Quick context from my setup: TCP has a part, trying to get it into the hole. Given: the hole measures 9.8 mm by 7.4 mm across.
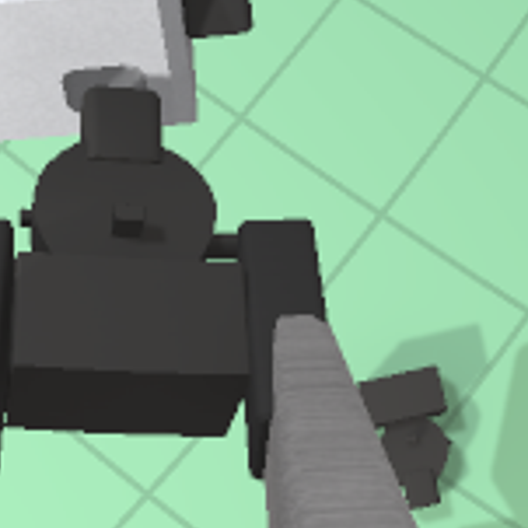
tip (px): (120, 104)
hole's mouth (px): (105, 89)
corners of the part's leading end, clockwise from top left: (86, 84), (160, 89), (153, 122), (81, 118)
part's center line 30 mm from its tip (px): (123, 325)
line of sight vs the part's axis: 51°
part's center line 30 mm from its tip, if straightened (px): (120, 307)
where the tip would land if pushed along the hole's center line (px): (120, 93)

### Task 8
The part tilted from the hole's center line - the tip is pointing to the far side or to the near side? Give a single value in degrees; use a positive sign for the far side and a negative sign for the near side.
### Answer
-7

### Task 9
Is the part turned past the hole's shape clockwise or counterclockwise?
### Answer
clockwise

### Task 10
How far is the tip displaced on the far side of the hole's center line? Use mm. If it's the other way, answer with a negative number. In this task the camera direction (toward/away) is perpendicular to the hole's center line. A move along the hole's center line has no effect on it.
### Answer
0.5

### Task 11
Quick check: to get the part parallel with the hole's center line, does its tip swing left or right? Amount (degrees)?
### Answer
right, 1°

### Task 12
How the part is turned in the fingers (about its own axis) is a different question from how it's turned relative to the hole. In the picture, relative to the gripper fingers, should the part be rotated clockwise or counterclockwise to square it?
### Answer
It should be rotated counterclockwise.

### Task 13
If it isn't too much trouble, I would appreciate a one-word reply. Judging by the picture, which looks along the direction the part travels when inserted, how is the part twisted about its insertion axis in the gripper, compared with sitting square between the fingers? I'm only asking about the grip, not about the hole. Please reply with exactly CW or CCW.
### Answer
CW
